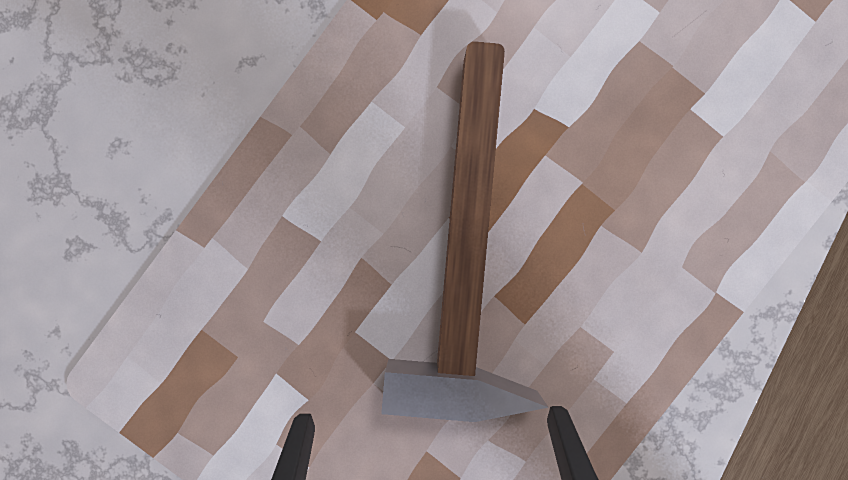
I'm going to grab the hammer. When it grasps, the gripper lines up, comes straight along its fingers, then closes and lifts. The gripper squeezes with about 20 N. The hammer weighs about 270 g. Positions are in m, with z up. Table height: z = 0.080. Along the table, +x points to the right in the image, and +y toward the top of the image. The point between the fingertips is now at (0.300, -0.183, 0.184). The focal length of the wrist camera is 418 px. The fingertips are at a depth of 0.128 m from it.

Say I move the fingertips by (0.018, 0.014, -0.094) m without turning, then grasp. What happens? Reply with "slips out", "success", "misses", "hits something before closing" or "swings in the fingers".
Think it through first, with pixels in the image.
Open fingertips: (394, 312) and (530, 307)
Their height above the table: 0.010 m
Way in: clear.
The fingers overlap it by 0.011 m from their tips.
Width at the pads: 0.020 m
Once gripped, the pads press on it about 5° from head-on.
Weight: about 270 g
Center of mass: (450, 369)
The pads can hold that.
Answer: success

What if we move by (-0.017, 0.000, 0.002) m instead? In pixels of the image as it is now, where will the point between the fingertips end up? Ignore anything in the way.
(374, 419)

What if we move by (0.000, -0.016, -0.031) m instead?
(429, 420)

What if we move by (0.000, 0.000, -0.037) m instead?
(429, 374)

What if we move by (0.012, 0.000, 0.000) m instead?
(469, 416)

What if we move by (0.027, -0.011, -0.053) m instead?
(491, 386)

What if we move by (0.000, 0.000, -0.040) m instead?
(429, 371)

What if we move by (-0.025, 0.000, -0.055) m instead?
(371, 359)

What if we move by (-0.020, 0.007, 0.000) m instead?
(364, 393)
